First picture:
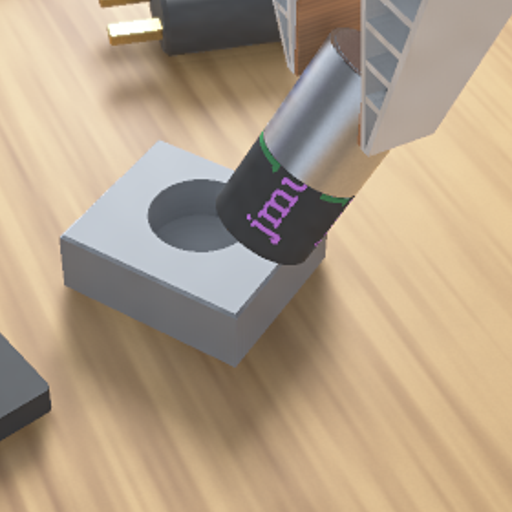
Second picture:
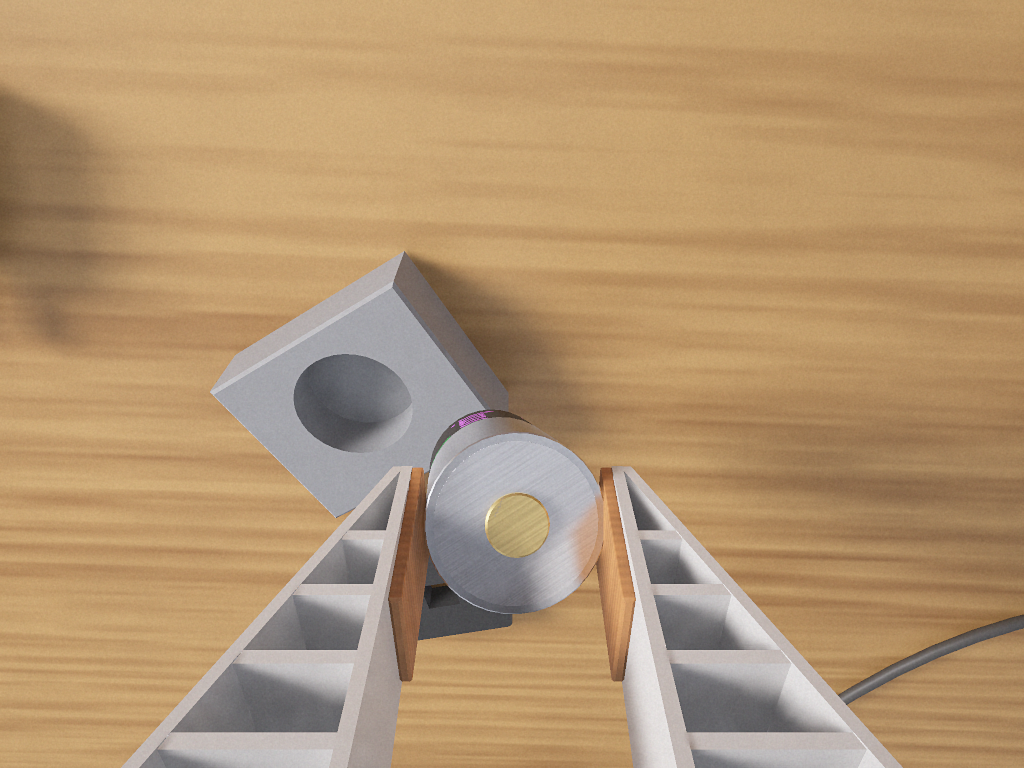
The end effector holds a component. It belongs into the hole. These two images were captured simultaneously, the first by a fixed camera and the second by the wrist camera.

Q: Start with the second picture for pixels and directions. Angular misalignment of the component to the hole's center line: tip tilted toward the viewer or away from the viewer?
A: away
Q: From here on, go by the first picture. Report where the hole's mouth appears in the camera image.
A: [200, 214]
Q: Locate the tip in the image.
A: [261, 227]
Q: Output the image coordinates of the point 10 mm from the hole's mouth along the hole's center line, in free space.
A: [200, 186]
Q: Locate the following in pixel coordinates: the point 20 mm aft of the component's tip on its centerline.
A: [307, 165]
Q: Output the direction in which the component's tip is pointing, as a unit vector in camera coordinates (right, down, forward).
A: [-0.47, 0.70, 0.55]
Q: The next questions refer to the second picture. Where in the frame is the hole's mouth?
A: [353, 405]
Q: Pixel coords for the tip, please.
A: [490, 470]
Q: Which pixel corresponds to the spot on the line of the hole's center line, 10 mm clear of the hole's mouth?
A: [344, 429]
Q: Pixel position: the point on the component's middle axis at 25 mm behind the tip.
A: [501, 491]
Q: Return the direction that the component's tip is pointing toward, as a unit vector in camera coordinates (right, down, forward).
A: [-0.10, -0.03, 0.99]
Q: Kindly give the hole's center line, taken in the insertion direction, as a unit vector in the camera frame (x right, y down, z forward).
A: [0.00, -0.53, 0.85]
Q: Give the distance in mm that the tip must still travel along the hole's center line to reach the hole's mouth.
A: 24.3 mm
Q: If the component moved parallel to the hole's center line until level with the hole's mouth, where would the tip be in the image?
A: [493, 407]
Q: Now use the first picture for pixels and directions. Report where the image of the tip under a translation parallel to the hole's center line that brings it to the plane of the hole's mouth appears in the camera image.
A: [258, 297]
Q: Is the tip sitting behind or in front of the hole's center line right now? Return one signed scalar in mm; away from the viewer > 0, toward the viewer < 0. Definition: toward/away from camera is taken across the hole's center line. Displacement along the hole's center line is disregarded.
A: -30.3
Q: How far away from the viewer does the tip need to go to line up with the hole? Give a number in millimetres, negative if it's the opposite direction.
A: 30.3
